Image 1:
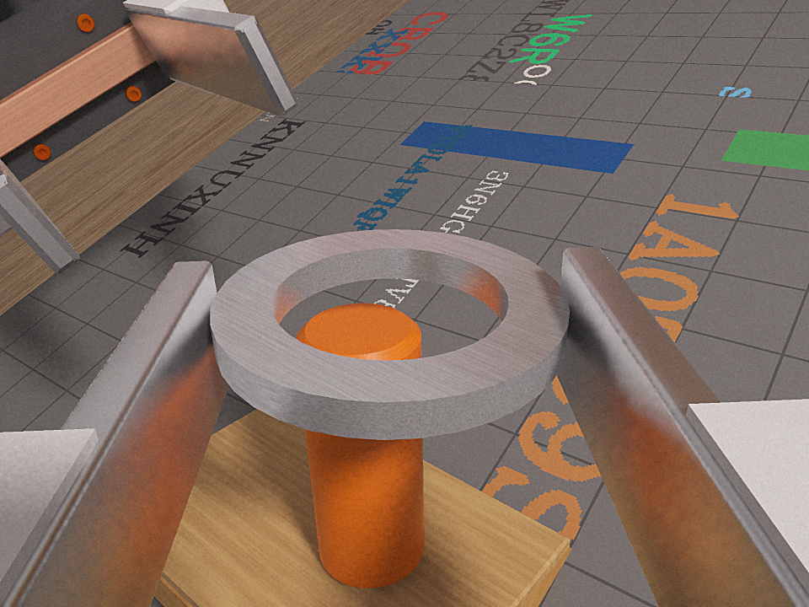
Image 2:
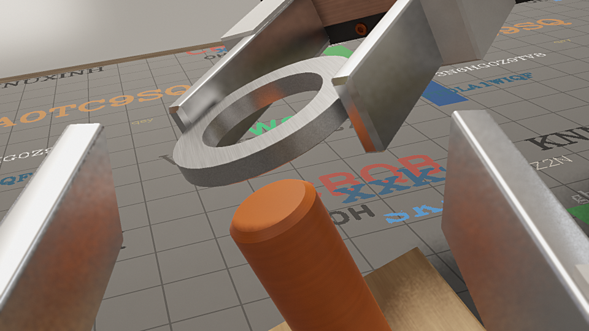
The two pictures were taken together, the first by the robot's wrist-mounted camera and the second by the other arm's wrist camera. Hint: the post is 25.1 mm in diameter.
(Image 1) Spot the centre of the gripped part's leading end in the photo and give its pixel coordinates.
(390, 329)
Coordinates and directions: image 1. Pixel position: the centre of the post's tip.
(358, 327)
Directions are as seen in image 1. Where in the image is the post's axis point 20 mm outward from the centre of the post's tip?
(351, 232)
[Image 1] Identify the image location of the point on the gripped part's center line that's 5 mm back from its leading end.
(390, 301)
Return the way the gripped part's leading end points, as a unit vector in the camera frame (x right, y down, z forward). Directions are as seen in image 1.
[0.00, 0.88, 0.48]
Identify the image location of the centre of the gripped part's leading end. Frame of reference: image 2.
(271, 126)
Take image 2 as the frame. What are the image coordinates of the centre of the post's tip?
(268, 204)
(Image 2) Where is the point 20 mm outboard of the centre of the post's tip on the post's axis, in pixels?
(232, 142)
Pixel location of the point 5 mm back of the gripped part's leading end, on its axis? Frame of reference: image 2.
(263, 111)
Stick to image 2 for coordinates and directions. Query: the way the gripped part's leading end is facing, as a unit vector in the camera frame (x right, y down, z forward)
[0.44, 0.80, 0.41]
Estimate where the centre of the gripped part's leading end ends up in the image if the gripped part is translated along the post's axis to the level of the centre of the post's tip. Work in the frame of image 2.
(288, 157)
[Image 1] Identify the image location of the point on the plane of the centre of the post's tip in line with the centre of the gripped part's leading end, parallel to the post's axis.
(393, 384)
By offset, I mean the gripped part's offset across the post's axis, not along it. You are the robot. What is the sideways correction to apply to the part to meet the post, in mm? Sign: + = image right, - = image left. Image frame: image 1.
-5.9 mm
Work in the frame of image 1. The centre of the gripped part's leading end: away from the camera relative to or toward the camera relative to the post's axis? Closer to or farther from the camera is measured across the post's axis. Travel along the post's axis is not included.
Toward
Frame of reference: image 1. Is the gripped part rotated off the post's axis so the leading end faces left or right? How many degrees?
Left, 1°
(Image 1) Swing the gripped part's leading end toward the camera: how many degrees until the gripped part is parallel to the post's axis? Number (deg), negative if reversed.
2
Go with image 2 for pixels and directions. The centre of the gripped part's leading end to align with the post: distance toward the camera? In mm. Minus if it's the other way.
18.8
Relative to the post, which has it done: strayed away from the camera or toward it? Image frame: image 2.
away
